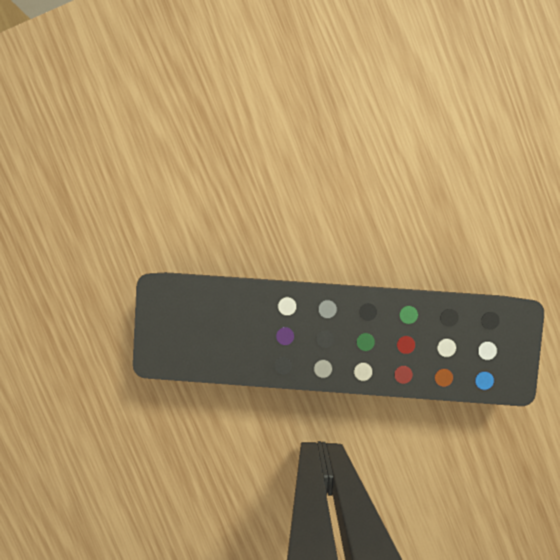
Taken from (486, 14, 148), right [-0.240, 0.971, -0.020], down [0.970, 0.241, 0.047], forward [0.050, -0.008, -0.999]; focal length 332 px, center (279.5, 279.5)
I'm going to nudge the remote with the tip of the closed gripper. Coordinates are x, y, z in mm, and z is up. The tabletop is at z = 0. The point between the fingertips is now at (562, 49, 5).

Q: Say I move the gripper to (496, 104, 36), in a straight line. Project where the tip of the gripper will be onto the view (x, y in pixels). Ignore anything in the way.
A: (536, 357)

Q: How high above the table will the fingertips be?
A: 36 mm

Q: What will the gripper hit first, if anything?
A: Nothing

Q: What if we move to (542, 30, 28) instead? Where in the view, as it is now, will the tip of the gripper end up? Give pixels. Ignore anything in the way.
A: (289, 422)

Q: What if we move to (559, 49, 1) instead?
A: (321, 439)

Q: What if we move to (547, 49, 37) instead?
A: (340, 462)
